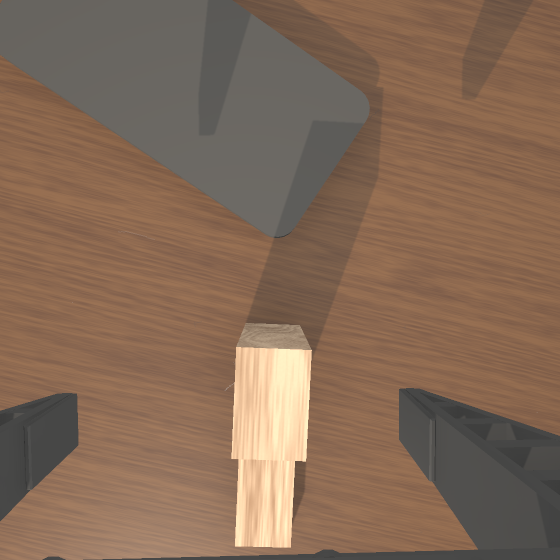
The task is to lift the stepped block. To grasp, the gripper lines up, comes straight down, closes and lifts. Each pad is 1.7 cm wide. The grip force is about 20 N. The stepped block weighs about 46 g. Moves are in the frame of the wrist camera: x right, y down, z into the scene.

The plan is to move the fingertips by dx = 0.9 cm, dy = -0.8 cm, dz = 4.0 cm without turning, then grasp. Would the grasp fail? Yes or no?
No
